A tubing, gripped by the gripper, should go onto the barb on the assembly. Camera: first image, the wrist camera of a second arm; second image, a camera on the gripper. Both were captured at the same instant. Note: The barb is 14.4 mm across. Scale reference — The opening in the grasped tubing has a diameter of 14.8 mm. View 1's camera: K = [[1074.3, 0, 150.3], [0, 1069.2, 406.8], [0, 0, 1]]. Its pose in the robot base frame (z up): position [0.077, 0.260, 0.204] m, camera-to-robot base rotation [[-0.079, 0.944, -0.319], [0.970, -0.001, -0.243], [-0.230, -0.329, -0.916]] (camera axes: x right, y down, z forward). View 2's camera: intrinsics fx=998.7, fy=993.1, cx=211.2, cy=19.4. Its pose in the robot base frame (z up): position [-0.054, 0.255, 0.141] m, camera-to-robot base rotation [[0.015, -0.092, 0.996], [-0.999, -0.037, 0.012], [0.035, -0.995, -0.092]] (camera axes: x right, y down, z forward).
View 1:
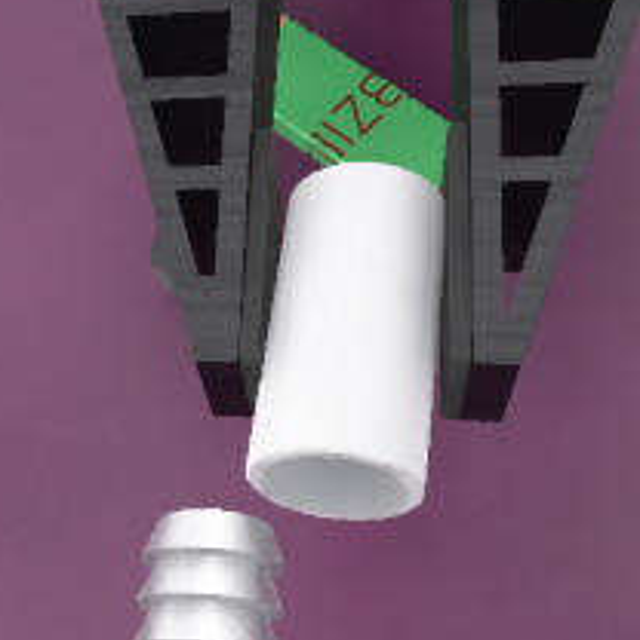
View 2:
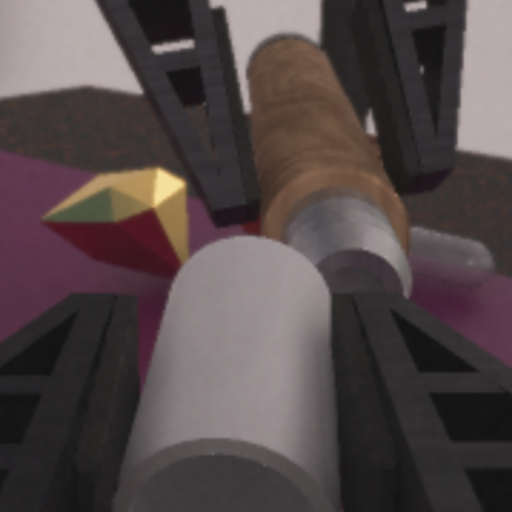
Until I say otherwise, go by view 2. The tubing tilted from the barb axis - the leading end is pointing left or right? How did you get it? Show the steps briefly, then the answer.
Leading end at (250, 310)
20 mm back along its center line: (236, 426)
If it were straight, that would be at (254, 410)
The difference has a component of 21.0 px left
At about 11.48 px/mm, that's 21.0 / 11.48 = 1.8 mm
Its back end leans asin(1.8 / 20) = 5° that way, so its leading end points right
Answer: right
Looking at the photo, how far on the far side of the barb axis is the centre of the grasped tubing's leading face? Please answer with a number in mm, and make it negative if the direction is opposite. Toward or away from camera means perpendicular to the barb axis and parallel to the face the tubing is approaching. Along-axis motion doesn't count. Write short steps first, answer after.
View 2: leading end at (250, 310), barb at (353, 296)
View 1: leading end at (333, 487), barb at (215, 526)
Let g be the gap along the axis, d the offset away from view 2's camera, and s the offset to the right in view 2
s ≈ -11.3 mm
In view 2 it looks -1.4 mm out along the axis: 0.42 g + 0.9 d + 0.1 s = -1.4
In view 1 it looks 4.7 mm out along the axis: 0.96 g - 0.27 d = 4.7
Solving: g = 4.3 mm, d = -2.3 mm
Answer: -2.3
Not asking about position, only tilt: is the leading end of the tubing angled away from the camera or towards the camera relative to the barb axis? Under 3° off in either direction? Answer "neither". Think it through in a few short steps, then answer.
Leading end at (250, 310)
20 mm back along its center line: (236, 426)
If it were straight, that would be at (254, 410)
The difference has a component of 13.8 px away from the camera
At about 10.66 px/mm, that's 13.8 / 10.66 = 1.3 mm
Its back end leans asin(1.3 / 20) = 4° that way, so its leading end points towards the camera
Answer: towards
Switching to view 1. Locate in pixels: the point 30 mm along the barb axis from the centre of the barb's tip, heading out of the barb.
(234, 264)
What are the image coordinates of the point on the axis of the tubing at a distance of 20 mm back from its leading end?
(354, 316)
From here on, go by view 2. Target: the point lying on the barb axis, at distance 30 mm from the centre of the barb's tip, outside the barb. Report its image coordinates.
(398, 453)
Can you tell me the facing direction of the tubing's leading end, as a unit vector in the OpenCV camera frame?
[0.10, -0.23, 0.97]
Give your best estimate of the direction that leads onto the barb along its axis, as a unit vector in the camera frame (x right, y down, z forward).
[0.02, -0.15, 0.99]
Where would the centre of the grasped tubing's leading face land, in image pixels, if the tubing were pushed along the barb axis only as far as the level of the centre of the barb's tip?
(249, 293)
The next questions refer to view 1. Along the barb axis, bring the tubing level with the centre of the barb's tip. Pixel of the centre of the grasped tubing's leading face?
(331, 529)
